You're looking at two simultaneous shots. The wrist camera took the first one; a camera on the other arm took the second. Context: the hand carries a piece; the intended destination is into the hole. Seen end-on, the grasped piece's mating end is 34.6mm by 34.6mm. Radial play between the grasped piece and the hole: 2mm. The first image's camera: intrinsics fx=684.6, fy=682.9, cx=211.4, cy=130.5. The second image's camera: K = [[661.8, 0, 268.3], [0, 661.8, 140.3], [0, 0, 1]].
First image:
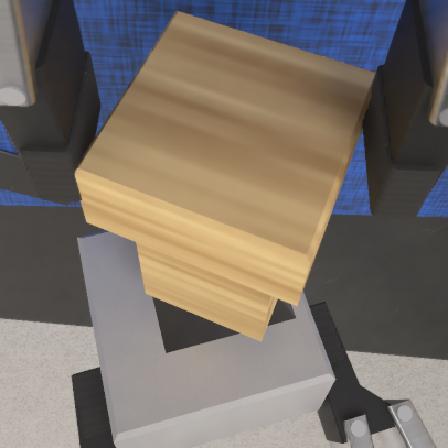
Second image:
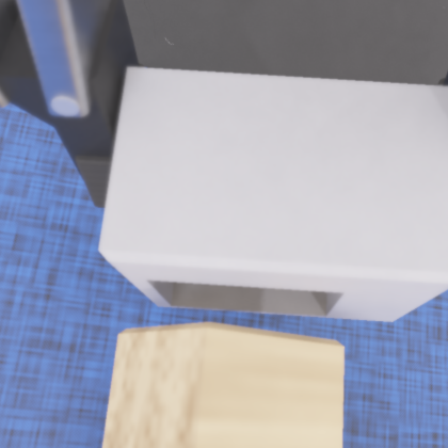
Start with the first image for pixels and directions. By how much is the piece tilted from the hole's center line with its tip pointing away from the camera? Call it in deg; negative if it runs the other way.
0

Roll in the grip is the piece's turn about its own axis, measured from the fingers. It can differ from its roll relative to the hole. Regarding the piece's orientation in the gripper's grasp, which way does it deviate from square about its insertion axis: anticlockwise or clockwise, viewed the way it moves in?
Clockwise

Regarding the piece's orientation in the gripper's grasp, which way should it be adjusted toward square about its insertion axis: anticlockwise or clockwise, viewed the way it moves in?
Anticlockwise

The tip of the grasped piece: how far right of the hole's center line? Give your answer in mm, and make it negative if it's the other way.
3.5

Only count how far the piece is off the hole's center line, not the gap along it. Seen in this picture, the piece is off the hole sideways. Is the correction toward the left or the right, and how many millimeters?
Toward the left, 3.5 mm
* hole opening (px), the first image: (213, 274)
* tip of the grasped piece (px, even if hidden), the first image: (226, 265)
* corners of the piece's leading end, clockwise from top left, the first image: (197, 201), (296, 238), (258, 337), (151, 293)
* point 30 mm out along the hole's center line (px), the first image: (214, 227)
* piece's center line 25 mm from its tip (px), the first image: (228, 225)
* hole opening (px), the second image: (247, 300)
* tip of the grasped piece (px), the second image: (229, 334)
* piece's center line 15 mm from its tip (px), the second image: (223, 409)
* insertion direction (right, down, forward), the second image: [0.06, -0.93, 0.36]
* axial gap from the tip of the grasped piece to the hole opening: 7.6 mm
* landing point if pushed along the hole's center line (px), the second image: (232, 298)
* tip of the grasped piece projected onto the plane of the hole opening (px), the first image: (225, 276)

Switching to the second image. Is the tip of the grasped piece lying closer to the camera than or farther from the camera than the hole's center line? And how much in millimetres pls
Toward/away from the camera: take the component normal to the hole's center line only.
1.3 mm closer
